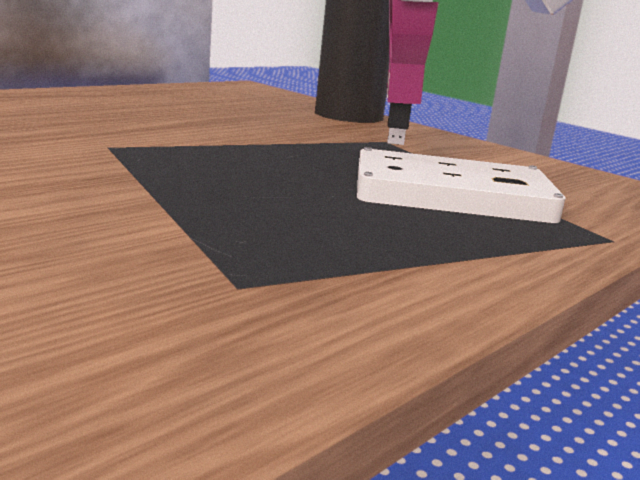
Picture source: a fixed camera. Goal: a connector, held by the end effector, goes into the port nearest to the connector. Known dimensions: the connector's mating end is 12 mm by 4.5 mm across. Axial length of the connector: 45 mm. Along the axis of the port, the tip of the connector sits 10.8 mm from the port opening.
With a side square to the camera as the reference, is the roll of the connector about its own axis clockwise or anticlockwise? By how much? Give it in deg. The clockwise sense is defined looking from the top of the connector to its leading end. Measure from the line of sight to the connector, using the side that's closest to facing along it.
Hard to tell from this view: somewhere between 0.0° and 29.0° anticlockwise. I'd look again from closer, or from another side.
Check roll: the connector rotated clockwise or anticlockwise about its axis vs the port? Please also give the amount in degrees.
Unclear from this view: somewhere between 10.0° clockwise and 19.0° anticlockwise. I'd look again from closer, or from another side.
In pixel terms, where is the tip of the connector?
(395, 143)
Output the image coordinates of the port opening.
(393, 157)
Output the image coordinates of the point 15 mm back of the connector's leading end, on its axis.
(398, 123)
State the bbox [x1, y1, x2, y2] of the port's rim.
[385, 156, 402, 159]
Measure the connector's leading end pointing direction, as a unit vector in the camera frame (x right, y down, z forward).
[-0.10, 0.93, 0.35]
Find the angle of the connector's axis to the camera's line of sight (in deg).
77.9
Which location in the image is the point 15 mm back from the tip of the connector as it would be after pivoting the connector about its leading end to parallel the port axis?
(398, 123)
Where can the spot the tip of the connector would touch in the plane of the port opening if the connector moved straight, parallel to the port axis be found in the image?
(393, 157)
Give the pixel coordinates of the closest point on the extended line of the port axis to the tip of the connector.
(395, 143)
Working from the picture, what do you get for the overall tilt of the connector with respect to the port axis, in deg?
0.3
